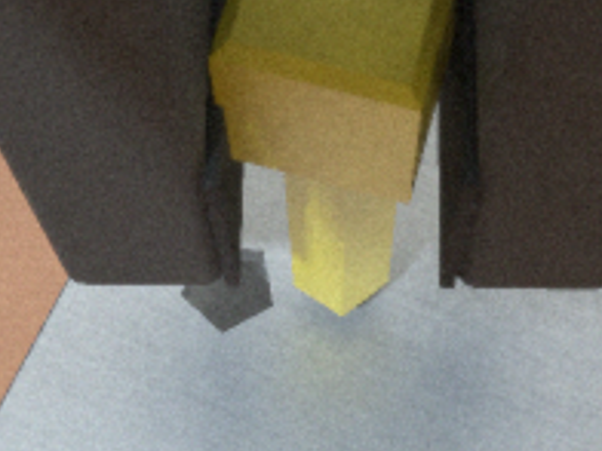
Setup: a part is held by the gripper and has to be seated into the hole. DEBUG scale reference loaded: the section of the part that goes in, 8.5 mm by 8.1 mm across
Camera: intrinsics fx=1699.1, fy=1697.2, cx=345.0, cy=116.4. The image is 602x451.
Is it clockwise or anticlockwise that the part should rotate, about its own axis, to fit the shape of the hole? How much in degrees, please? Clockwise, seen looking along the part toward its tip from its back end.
clockwise, 10°
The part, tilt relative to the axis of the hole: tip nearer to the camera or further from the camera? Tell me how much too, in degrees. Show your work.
If it were straight, the part would be seen about 16° from end-on
It's seen about 16° from end-on
Its back end leans 16 - 16 = 0°
Answer: 0°
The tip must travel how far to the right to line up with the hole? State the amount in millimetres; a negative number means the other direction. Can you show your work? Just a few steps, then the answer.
Tip at (340, 269), hole at (229, 285)
Gap along the axis ≈ 5.9 mm
Pushed straight in, it lands at (340, 286)
Its miss has a component of 110.1 px to the right
Scale that way ≈ 10.75 px/mm
Offset = 110.1 / 10.75 = 10.2 mm
Answer: -10.2
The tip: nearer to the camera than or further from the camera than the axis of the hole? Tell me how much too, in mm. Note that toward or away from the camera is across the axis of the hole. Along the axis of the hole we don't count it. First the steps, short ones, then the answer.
Tip at (340, 269), hole at (229, 285)
Gap along the axis ≈ 5.9 mm
Pushed straight in, it lands at (340, 286)
Its miss has a component of 13.3 px nearer to the camera
Scale that way ≈ 10.39 px/mm
Offset = 13.3 / 10.39 = 1.3 mm
Answer: nearer, 1.3 mm
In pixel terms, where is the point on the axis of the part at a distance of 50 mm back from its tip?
(342, 48)
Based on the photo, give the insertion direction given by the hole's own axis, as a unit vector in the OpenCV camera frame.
[-0.01, 0.36, 0.93]
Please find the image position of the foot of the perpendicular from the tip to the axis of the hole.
(225, 267)
